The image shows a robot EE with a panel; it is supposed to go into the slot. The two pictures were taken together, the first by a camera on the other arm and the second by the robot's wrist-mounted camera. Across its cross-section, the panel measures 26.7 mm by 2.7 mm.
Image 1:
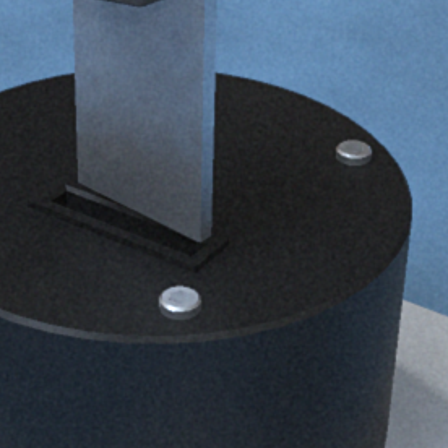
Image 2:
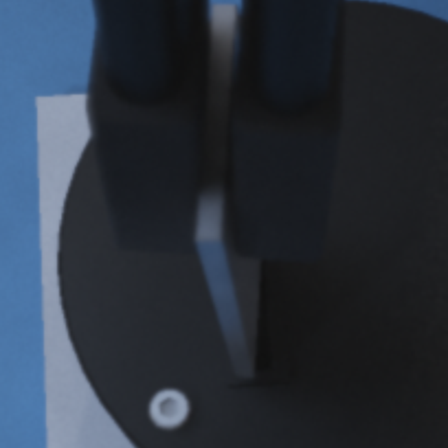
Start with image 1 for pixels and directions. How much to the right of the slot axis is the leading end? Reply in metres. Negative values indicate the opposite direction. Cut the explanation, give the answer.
+0.0027
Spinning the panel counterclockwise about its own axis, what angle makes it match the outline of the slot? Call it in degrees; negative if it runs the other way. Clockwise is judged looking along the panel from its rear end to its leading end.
+7
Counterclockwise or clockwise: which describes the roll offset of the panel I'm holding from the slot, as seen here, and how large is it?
Clockwise, 7°.
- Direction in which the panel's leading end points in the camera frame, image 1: [-0.01, 0.87, 0.49]
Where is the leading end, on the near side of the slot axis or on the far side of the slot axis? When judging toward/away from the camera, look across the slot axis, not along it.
Near side
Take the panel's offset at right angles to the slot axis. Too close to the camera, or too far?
Too close.
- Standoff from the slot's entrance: 0.0033 m
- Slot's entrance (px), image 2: [251, 280]
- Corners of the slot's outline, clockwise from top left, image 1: [50, 198], [66, 187], [206, 240], [190, 253]
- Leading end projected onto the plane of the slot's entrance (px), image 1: [142, 226]
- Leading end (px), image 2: [250, 294]
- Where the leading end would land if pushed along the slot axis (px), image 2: [251, 301]
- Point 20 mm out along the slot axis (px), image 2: [245, 230]
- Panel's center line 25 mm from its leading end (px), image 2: [238, 229]
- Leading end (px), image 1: [142, 209]
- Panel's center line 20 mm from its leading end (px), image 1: [142, 101]
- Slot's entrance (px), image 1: [126, 219]
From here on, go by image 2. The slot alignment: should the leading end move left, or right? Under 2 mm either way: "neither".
neither
